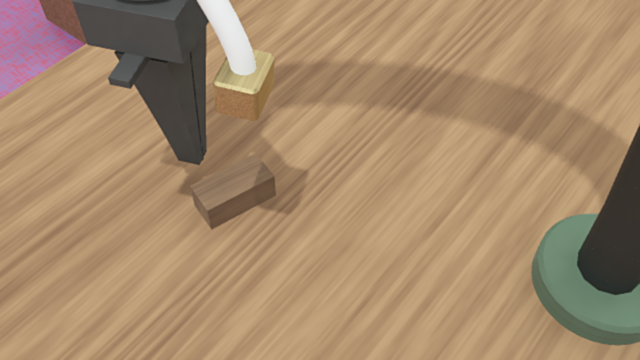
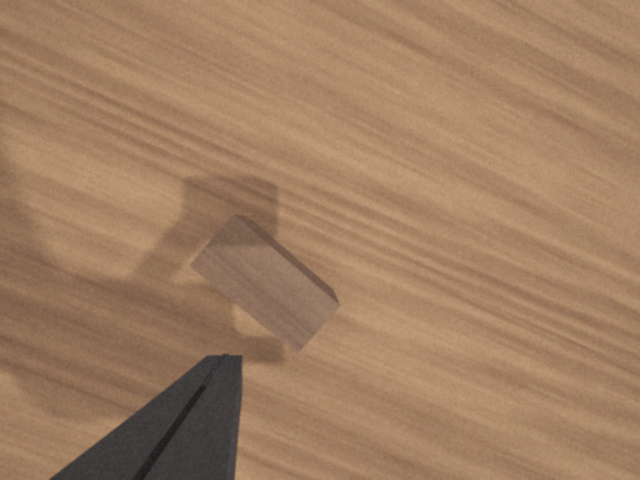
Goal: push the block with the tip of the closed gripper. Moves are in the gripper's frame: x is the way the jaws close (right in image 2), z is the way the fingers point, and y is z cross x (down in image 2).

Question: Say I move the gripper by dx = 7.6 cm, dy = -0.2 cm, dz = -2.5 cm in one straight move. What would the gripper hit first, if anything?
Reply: Nothing

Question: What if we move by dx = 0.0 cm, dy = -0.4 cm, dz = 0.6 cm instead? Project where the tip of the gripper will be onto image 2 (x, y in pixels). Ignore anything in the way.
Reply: (230, 354)
